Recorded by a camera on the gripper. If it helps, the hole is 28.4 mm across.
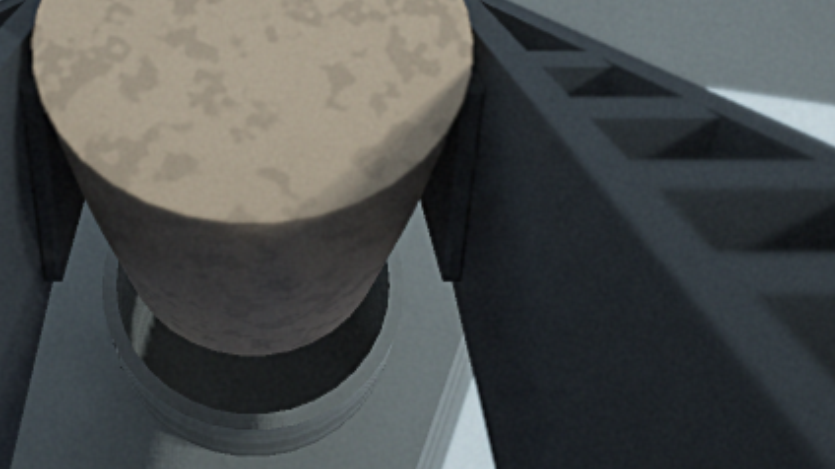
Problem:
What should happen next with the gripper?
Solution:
It's lined up and straight, so push it straight in.
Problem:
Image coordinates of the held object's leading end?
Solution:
[252, 227]
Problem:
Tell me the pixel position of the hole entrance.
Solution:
[252, 274]
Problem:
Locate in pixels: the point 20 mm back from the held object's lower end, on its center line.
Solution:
[252, 110]
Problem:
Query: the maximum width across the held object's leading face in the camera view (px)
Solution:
260
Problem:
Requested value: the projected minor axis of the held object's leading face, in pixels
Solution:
236
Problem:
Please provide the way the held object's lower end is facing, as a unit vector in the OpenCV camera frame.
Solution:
[0.00, 0.58, 0.81]
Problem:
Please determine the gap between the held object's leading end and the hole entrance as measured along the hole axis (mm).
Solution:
11
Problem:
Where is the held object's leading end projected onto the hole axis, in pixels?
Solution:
[252, 227]
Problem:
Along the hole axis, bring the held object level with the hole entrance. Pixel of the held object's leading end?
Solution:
[252, 274]
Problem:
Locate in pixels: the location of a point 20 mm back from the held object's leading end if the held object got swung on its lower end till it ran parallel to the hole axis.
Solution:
[252, 111]
